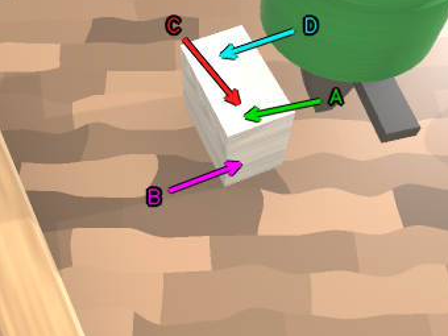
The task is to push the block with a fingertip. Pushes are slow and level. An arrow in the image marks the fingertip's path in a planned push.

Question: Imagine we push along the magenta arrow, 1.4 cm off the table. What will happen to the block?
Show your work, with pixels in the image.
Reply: The push goes from (170, 190) to (238, 164).
In the image, it goes mostly right.
The center of mass is at (233, 107). Projected to the push's height, it's at (232, 118).
The push's line passes below the center of mass.
Pushing right, below the center of mass, turns it counterclockwise.
Answer: It slides, and turns counterclockwise by about 30° (seen from above).
